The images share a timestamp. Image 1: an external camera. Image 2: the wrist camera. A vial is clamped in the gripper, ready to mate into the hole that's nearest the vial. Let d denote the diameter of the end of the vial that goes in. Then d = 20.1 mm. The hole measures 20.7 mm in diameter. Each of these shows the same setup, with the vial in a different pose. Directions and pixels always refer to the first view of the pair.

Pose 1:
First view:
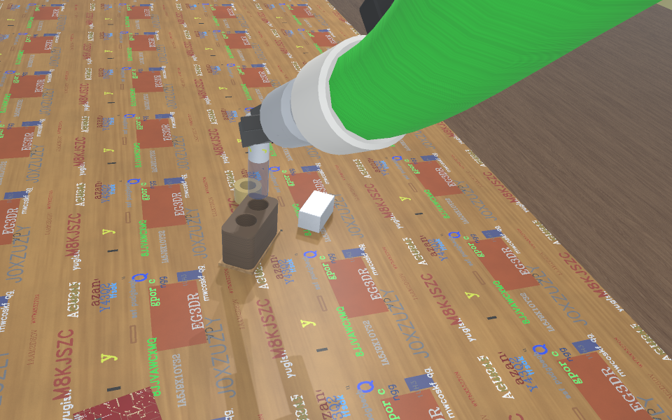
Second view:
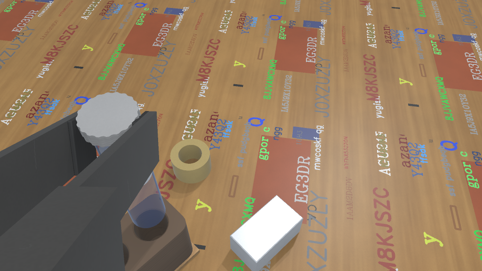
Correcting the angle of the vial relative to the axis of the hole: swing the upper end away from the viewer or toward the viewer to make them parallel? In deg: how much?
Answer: 0°
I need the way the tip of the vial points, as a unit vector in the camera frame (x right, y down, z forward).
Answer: [-0.09, 0.81, 0.58]

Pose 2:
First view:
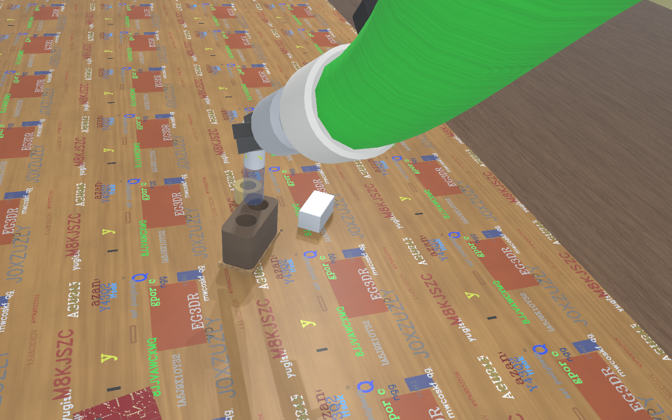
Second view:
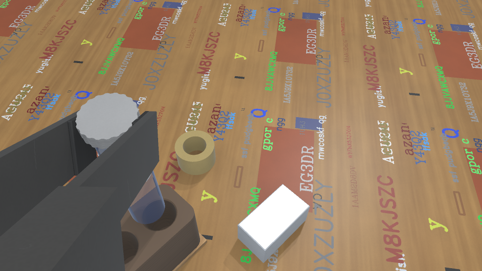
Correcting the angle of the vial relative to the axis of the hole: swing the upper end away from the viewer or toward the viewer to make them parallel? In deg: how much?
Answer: 2° away
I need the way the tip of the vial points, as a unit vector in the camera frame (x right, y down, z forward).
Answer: [-0.11, 0.79, 0.60]

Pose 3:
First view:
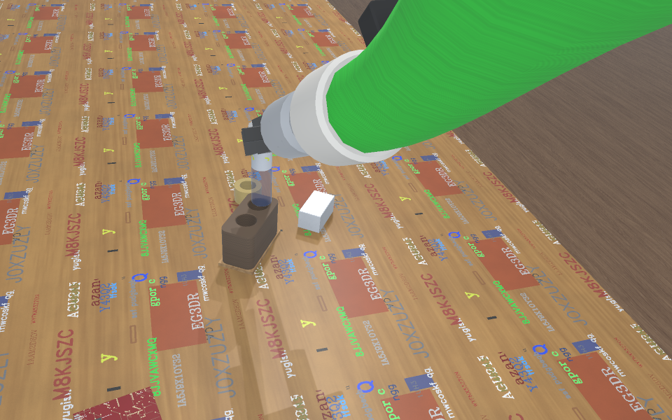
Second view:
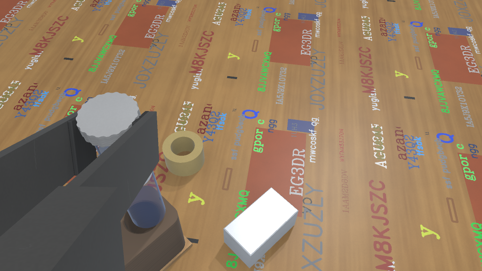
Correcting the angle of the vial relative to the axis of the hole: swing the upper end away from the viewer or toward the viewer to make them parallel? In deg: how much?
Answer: 0°
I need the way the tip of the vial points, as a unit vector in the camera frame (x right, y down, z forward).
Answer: [-0.08, 0.81, 0.59]

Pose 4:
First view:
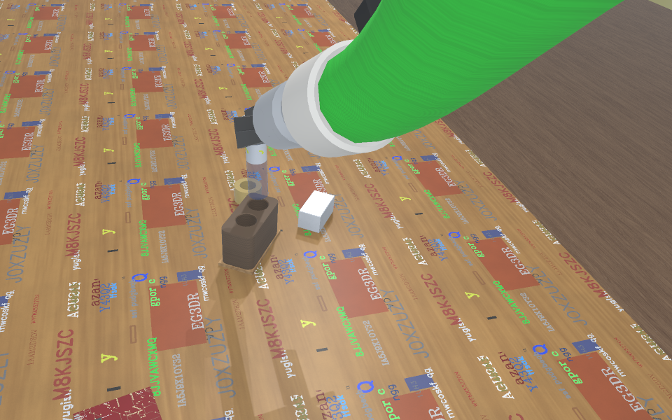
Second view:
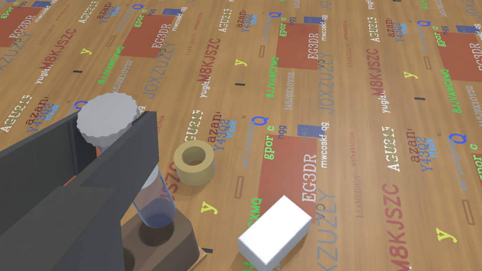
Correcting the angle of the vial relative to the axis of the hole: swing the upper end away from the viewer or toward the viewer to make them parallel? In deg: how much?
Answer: 1° away
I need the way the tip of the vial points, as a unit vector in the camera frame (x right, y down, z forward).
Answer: [-0.04, 0.80, 0.60]

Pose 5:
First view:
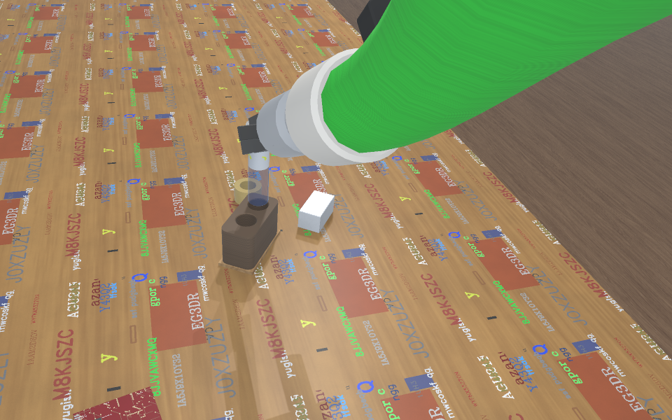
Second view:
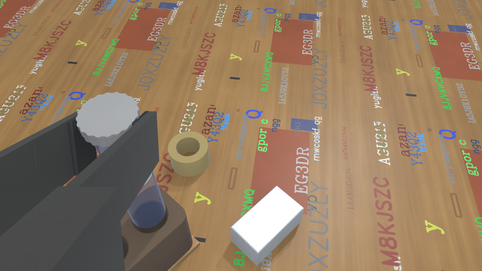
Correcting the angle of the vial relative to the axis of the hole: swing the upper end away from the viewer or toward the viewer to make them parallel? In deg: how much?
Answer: 0°
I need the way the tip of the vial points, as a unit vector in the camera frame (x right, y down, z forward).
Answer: [-0.09, 0.81, 0.58]

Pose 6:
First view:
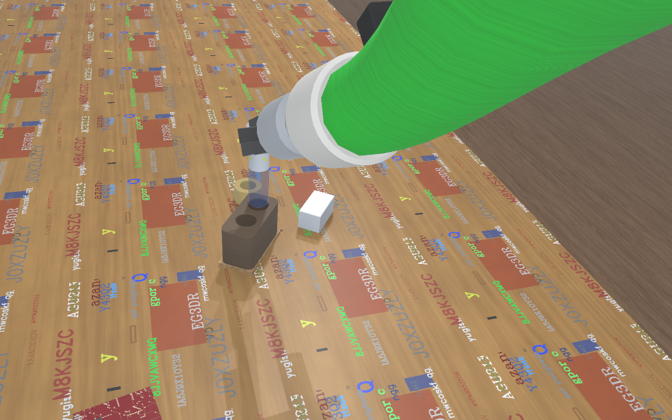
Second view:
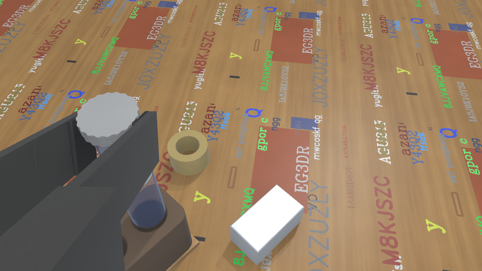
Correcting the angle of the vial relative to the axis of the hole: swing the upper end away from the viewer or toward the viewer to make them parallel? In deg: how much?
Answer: 0°
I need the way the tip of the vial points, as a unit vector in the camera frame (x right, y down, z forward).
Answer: [-0.09, 0.81, 0.58]
